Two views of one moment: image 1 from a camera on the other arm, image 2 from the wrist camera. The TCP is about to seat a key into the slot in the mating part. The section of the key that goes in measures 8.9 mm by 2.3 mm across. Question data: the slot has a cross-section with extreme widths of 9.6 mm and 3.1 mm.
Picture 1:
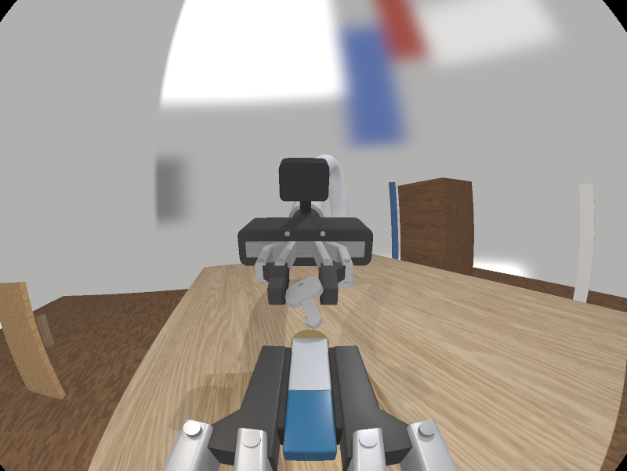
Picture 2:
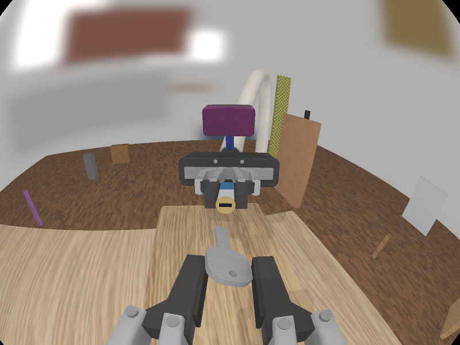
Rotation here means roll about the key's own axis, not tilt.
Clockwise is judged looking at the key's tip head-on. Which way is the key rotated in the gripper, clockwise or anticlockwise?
Anticlockwise

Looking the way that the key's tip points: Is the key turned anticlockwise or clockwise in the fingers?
Clockwise

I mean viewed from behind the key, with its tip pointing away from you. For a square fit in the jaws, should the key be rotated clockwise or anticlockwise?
Anticlockwise
